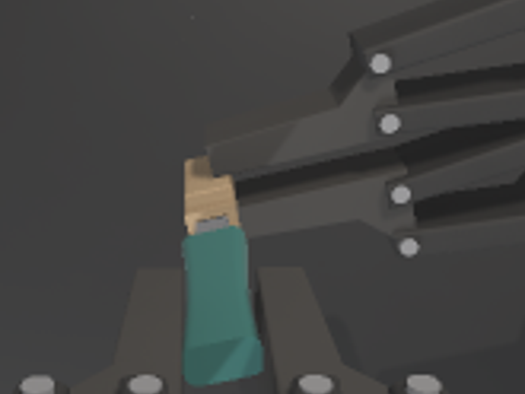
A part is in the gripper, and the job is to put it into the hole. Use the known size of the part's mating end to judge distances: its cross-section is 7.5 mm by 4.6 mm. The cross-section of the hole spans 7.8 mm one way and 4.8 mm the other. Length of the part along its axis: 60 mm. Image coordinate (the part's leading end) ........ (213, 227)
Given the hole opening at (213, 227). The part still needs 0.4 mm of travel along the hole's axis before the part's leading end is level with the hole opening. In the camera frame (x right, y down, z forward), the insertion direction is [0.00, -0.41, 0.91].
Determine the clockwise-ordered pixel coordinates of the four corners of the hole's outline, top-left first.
(194, 221), (227, 214), (231, 232), (199, 240)

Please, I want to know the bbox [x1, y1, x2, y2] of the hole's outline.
[194, 214, 231, 240]

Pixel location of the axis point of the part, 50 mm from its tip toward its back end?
(220, 332)

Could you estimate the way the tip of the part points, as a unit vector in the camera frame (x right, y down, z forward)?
[0.00, -0.41, 0.91]

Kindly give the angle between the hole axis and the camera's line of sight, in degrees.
22.5°

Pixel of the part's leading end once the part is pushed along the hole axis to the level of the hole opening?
(213, 227)

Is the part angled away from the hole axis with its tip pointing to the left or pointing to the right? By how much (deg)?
0.0°

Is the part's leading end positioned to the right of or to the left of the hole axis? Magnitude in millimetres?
Right, 0.1 mm

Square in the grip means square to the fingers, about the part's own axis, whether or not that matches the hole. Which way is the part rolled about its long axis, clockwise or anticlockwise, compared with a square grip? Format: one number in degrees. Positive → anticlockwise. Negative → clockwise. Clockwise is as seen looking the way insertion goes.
+13.6
